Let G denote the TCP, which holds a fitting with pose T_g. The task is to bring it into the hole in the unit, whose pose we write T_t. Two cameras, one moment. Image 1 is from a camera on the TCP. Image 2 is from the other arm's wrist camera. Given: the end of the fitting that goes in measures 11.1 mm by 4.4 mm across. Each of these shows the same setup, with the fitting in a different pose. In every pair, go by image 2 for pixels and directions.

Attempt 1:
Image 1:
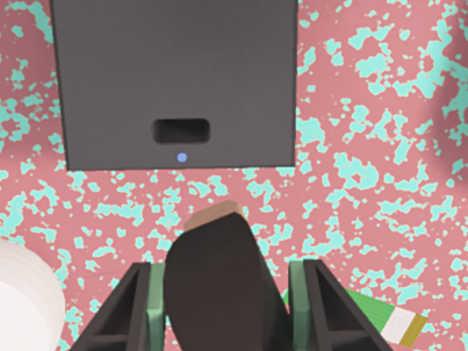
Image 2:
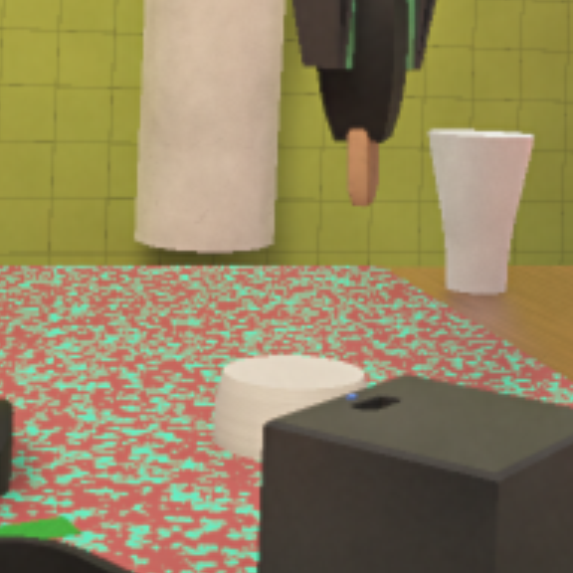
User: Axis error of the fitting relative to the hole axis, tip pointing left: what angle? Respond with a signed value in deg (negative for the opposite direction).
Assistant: -2

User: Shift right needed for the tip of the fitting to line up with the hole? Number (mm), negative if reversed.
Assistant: 4.0

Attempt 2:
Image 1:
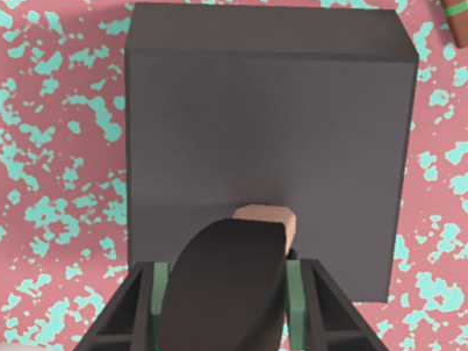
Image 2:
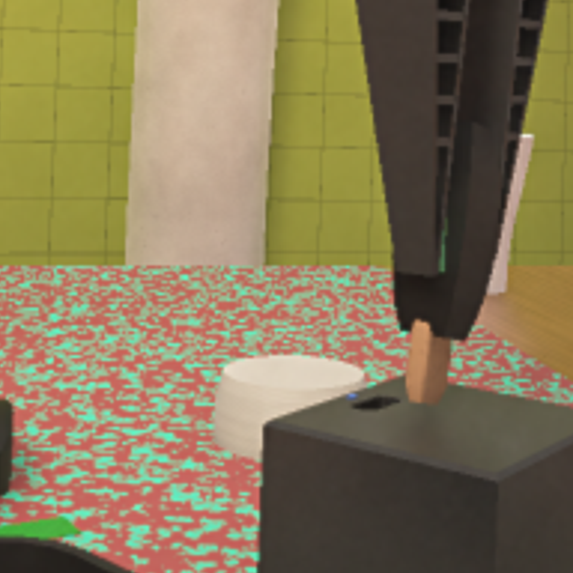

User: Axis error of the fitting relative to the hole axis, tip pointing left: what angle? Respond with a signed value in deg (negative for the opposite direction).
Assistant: 6

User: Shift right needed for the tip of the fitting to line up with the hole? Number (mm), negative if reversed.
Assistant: -9.2

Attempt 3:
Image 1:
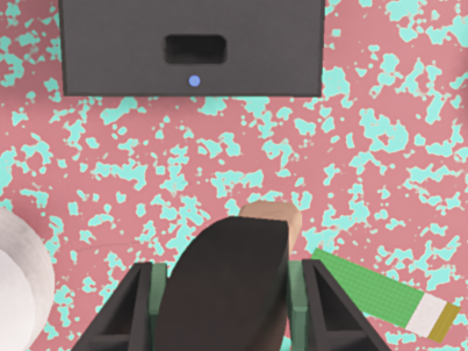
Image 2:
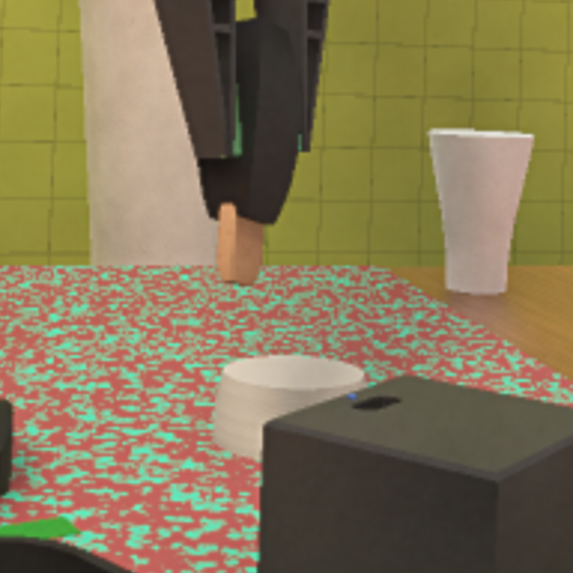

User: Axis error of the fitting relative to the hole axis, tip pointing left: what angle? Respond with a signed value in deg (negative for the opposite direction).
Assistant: 1

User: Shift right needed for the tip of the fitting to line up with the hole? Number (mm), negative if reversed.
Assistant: 28.7
